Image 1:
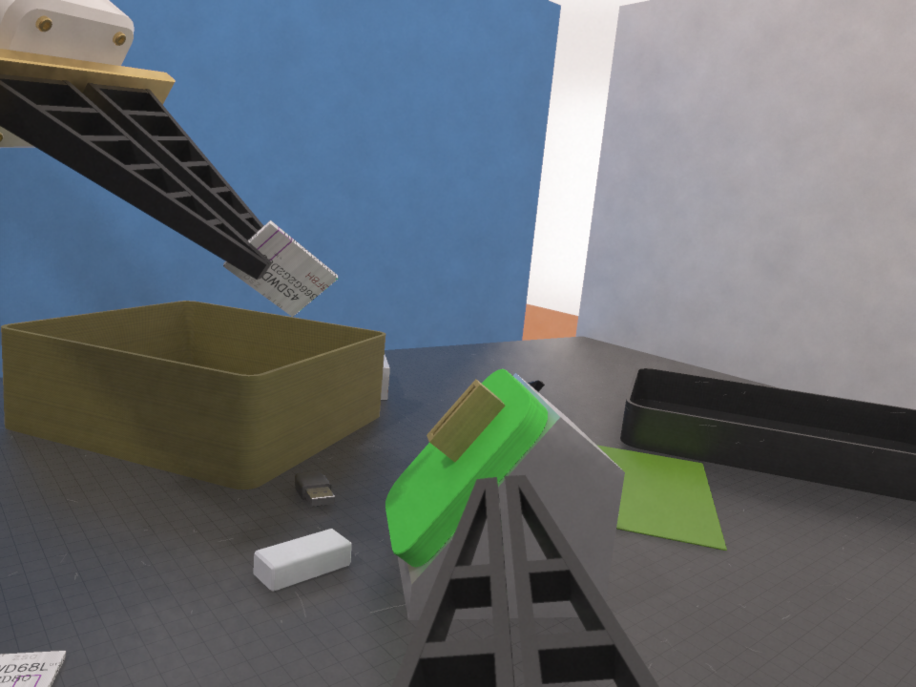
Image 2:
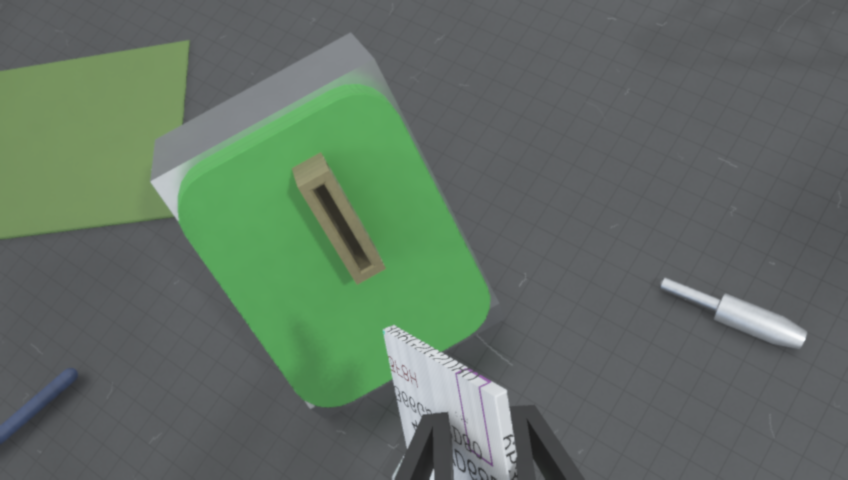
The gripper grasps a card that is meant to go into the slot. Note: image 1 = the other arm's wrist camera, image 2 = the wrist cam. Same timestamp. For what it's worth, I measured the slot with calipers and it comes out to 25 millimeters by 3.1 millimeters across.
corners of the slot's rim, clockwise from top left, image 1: [472, 385], [474, 387], [432, 435], [431, 432]
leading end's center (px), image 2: [400, 390]
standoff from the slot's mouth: 0.0693 m

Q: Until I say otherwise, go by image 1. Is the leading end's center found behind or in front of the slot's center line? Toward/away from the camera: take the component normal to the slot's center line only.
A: behind

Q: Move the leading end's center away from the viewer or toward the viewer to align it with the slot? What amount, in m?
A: 0.0013 m toward

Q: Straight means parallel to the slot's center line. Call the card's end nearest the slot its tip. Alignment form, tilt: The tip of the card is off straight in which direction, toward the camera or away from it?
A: The tip is off straight by 20° away from the camera.

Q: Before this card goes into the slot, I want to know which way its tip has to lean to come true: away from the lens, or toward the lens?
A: Toward the lens
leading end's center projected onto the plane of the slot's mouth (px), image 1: [452, 408]
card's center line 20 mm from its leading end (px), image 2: [465, 435]
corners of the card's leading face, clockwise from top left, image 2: [382, 329], [393, 324], [417, 447], [407, 452]
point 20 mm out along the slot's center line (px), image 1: [415, 379]
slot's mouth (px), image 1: [452, 410]
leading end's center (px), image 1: [315, 296]
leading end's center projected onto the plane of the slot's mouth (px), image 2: [338, 231]
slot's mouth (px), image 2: [343, 229]
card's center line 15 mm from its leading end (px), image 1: [284, 272]

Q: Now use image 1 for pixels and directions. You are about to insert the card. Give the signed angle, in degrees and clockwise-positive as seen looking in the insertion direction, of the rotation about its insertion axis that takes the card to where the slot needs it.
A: -19°

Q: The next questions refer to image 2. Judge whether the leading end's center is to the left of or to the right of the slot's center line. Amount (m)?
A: 0.0014 m left
